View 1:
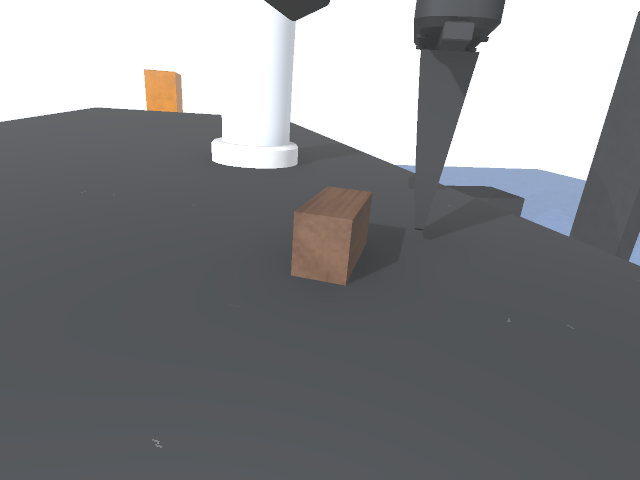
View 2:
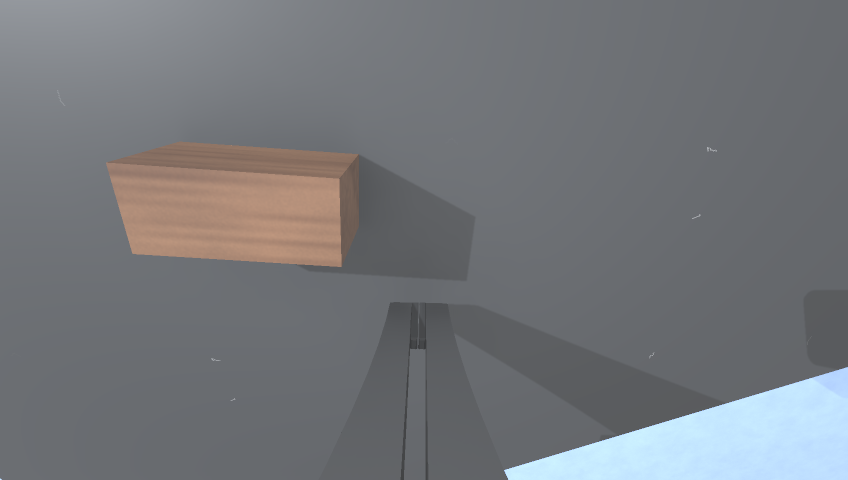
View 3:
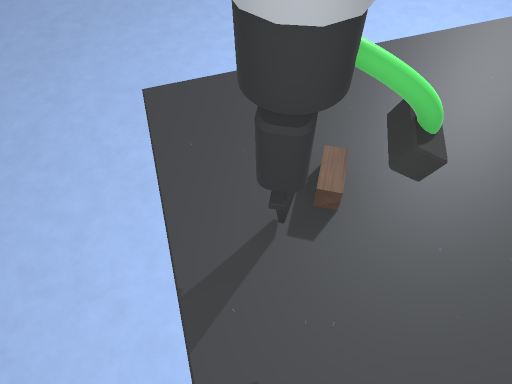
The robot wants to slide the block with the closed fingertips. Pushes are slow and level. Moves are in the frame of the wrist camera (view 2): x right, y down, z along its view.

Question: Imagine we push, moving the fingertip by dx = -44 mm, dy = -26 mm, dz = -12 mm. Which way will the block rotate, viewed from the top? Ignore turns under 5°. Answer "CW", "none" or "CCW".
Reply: none

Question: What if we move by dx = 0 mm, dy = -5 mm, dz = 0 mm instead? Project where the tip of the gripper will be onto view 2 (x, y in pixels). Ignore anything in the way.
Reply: (418, 292)
